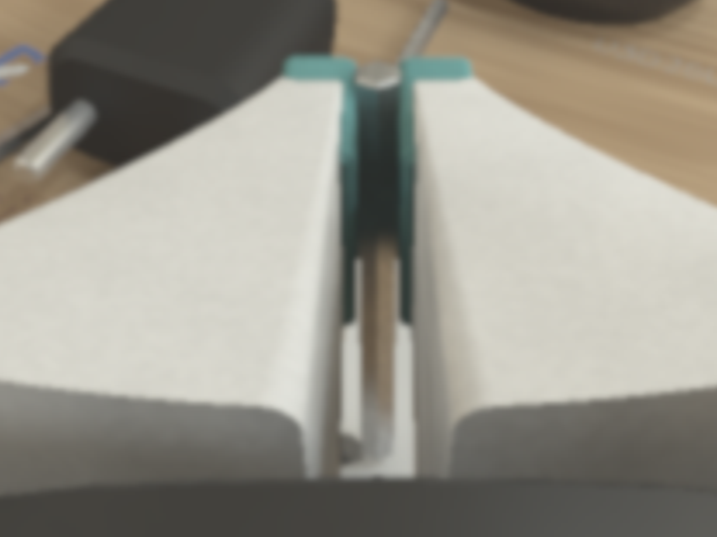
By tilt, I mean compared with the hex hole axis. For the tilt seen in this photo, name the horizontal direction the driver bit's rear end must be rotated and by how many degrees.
Right, 6°
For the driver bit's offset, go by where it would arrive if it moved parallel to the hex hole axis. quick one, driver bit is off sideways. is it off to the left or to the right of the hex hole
to the right
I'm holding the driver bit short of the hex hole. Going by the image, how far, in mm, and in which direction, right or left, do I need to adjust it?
3.7 mm, left
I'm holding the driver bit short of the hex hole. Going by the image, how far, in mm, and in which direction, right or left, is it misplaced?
3.7 mm, right
